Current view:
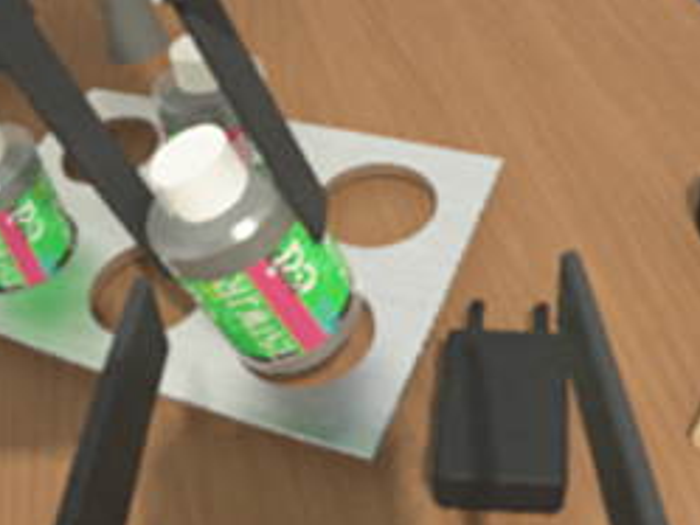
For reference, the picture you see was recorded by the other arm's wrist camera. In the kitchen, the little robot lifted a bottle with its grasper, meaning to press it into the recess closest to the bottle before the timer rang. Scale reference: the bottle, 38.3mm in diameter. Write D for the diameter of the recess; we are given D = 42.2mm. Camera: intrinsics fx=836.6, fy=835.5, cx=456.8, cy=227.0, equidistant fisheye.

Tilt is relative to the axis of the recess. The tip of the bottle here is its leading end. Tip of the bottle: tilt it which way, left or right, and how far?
15° to the left
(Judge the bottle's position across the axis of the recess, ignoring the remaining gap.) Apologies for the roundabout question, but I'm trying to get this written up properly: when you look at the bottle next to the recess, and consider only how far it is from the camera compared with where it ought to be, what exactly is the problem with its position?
It's too close to the camera
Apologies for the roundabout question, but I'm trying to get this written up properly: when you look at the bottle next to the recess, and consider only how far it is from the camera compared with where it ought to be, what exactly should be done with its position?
Move it farther from the camera
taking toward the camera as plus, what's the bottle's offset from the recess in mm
+8 mm
